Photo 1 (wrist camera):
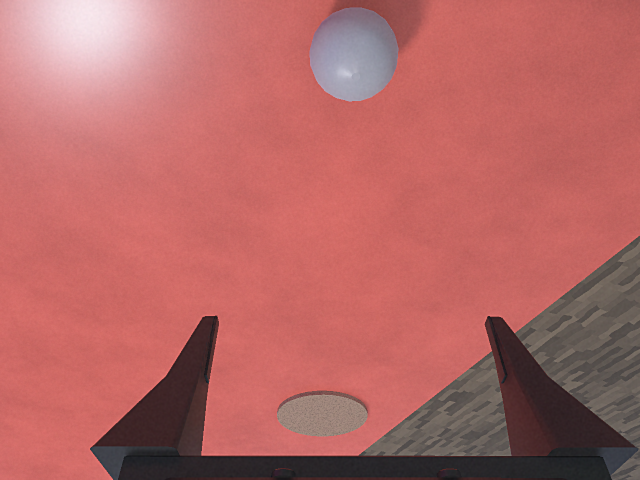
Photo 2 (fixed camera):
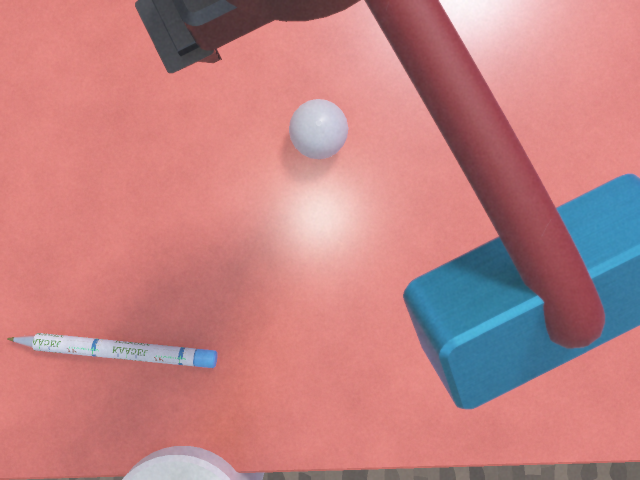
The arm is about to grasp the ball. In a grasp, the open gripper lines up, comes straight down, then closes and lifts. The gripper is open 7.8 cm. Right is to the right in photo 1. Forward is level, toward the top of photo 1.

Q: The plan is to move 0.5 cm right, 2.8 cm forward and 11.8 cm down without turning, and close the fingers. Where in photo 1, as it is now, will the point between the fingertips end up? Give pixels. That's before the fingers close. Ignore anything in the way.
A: (354, 49)

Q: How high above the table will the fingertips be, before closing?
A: 1.8 cm

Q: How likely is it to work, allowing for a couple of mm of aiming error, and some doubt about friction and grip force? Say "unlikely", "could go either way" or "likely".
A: likely
